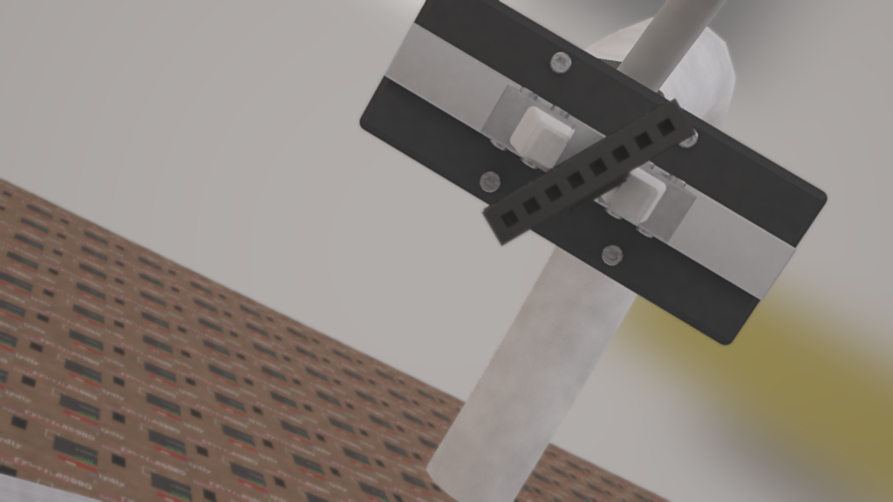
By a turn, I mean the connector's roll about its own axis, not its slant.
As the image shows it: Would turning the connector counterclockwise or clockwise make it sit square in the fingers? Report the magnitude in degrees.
29 degrees counterclockwise
